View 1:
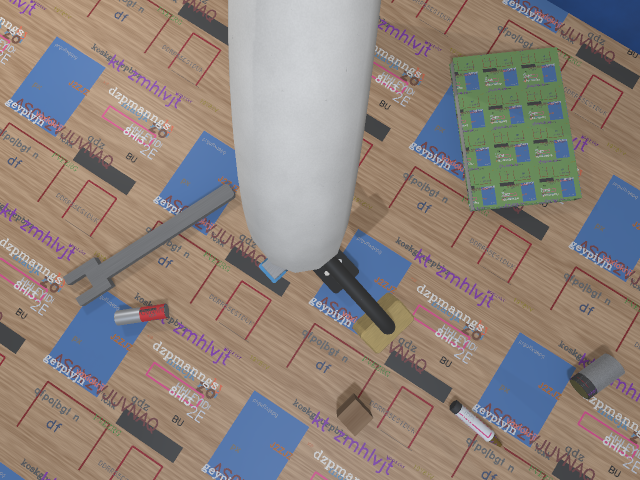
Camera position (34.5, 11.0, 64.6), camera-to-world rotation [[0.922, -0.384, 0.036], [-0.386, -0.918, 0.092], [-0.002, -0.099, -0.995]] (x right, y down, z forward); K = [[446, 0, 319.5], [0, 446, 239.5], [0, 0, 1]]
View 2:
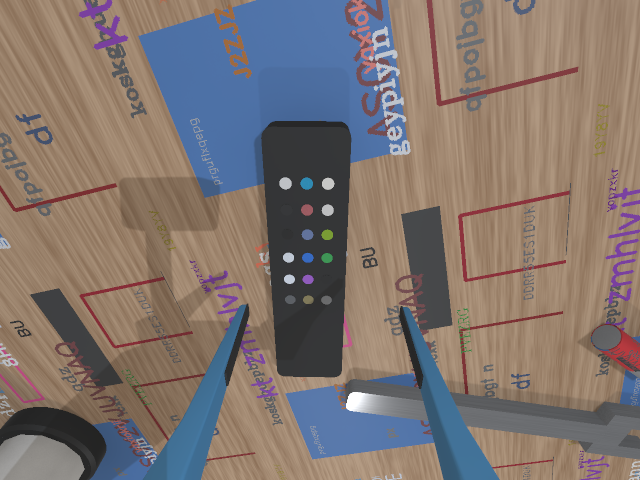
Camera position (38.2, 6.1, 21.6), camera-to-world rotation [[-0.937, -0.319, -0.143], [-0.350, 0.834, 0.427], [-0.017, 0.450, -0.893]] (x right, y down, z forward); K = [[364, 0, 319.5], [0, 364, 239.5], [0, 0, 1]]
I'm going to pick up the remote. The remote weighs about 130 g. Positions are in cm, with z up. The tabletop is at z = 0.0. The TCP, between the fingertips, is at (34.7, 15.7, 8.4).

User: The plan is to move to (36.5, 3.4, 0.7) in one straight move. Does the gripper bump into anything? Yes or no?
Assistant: No

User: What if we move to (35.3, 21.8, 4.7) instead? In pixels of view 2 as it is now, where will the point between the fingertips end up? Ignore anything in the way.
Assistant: (280, 344)

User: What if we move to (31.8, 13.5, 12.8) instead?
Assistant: (428, 367)

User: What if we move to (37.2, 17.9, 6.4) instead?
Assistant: (264, 303)

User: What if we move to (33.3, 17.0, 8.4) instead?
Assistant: (342, 338)

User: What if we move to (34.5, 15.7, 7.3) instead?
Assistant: (328, 297)

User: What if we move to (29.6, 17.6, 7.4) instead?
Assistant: (402, 353)

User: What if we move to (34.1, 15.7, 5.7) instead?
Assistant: (334, 281)
